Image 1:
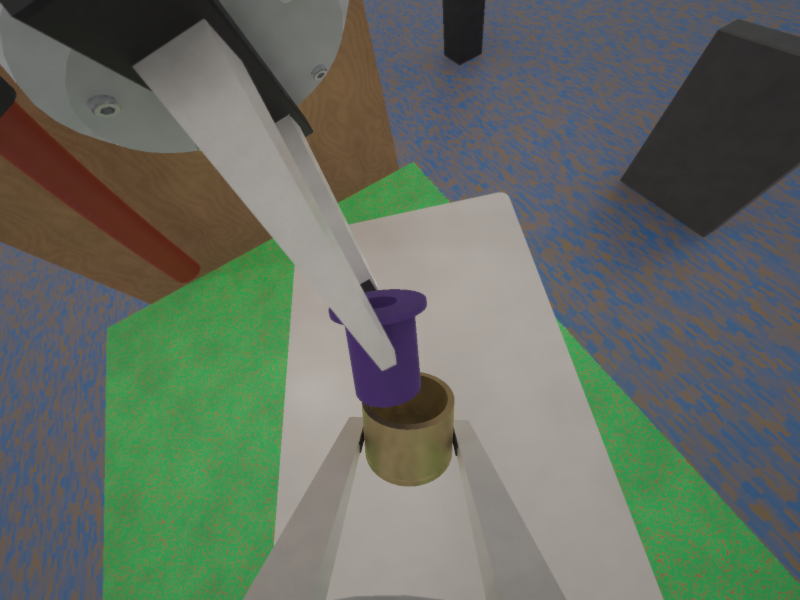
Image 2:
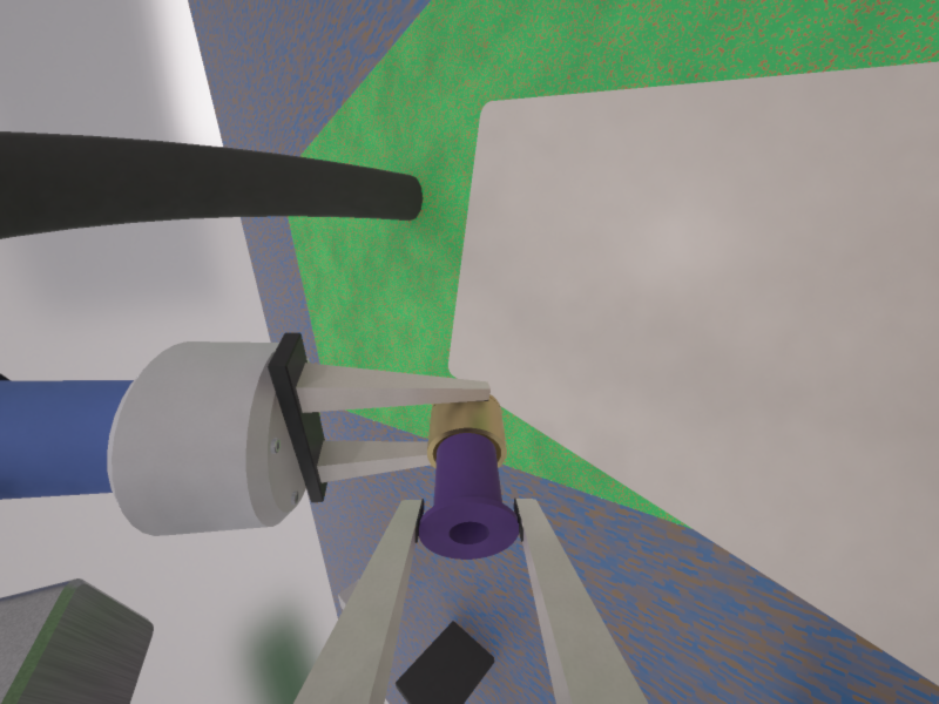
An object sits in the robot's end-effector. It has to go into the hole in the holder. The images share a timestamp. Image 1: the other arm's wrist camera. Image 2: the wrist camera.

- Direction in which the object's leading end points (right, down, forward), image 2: [-0.04, -0.52, 0.85]
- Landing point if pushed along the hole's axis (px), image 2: (466, 443)
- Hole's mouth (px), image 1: (407, 395)
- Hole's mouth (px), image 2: (467, 454)
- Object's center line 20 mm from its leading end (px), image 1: (381, 334)
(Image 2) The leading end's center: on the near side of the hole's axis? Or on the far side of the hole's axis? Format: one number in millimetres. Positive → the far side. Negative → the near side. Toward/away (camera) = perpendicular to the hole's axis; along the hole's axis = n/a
-7.0
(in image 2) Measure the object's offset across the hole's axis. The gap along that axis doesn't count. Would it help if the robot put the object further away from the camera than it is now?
Yes
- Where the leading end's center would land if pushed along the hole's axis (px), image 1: (388, 397)
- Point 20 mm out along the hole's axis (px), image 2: (467, 499)
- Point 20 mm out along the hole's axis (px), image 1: (407, 346)
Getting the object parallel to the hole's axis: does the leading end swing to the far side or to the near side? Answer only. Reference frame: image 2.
Near side
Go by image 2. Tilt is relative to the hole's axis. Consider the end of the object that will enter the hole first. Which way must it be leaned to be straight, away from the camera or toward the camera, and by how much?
Toward the camera, 4.3°
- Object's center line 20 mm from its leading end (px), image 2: (468, 500)
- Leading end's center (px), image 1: (388, 385)
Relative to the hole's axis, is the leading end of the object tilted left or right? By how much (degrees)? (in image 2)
0.9° left
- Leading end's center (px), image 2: (466, 454)
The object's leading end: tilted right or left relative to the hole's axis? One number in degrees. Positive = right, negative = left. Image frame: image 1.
4.4
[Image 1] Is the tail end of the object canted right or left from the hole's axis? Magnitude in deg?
4.4° left
